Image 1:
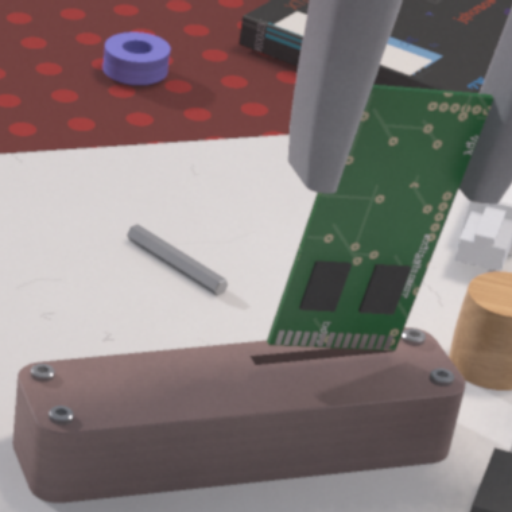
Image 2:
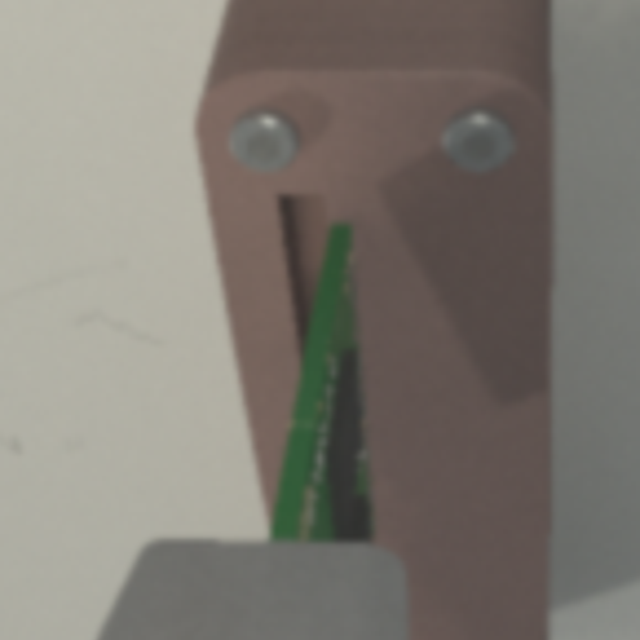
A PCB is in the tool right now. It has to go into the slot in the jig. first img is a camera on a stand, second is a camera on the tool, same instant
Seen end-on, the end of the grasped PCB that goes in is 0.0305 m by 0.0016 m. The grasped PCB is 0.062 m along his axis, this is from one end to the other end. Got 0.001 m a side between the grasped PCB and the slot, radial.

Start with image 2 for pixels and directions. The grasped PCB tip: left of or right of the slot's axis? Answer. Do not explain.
right
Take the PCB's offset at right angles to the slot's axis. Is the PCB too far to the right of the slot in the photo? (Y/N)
Y
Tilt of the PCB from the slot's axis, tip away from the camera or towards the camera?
away
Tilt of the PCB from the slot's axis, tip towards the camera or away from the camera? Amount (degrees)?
9° away
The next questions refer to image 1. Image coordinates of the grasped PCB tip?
(331, 346)
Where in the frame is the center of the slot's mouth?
(322, 353)
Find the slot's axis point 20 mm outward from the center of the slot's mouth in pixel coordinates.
(337, 277)
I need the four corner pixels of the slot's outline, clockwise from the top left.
(249, 355), (388, 342), (395, 351), (255, 365)
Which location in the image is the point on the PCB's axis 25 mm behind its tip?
(367, 248)
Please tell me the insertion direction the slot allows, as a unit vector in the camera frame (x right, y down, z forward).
[-0.02, 0.77, 0.63]
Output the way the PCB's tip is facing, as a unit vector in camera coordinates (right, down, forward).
[-0.17, 0.79, 0.60]
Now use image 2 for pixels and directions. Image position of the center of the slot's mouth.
(319, 344)
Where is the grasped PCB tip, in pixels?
(354, 380)
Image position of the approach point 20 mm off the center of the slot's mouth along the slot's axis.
(295, 537)
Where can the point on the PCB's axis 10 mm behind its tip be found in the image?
(342, 462)
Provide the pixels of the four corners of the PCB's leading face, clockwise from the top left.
(331, 221), (352, 221), (375, 519), (357, 518)
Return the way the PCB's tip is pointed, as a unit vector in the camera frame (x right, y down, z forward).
[0.00, -0.50, 0.87]
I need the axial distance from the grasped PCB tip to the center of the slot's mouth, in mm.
4.1
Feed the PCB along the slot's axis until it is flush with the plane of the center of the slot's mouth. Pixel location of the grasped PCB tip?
(358, 344)
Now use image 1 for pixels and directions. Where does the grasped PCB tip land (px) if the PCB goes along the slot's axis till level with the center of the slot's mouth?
(328, 362)
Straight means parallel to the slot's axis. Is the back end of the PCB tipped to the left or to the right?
right
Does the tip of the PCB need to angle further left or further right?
Further right
